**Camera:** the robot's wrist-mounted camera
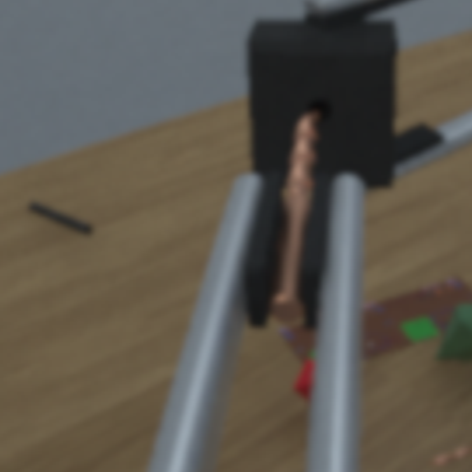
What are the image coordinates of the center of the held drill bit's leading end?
(309, 120)
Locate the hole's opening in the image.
(320, 110)
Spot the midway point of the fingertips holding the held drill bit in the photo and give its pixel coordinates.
(299, 199)
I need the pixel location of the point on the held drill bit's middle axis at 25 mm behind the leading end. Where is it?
(302, 172)
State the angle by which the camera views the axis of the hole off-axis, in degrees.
21°
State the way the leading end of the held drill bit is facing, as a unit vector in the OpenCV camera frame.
[-0.02, -0.40, 0.92]
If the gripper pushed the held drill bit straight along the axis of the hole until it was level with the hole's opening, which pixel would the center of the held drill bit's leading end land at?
(312, 100)
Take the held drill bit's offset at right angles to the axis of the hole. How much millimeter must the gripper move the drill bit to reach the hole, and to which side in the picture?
2 mm to the right
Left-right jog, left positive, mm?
-2 mm
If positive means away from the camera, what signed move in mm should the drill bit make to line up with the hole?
+2 mm
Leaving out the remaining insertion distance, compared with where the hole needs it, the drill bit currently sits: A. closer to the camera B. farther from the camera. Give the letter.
A
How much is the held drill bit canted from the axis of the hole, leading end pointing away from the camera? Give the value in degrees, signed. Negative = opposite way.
+1
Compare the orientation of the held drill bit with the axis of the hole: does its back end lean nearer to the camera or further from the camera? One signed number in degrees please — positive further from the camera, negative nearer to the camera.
-1
